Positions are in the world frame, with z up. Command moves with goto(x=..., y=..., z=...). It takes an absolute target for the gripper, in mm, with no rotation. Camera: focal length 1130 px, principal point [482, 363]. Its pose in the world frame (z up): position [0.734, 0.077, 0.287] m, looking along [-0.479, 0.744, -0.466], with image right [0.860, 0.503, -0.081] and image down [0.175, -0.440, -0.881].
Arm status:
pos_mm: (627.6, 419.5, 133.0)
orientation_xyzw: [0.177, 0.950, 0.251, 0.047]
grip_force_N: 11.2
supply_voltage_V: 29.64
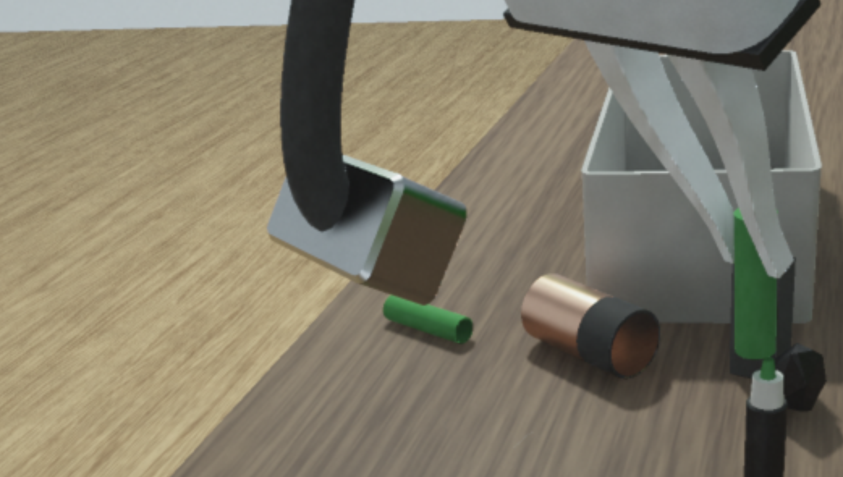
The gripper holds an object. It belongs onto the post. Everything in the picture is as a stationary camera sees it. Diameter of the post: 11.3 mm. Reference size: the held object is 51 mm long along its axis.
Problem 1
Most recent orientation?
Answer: [0.177, 0.950, 0.251, 0.047]
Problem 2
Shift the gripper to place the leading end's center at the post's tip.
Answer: goto(x=633.3, y=416.4, z=132.1)
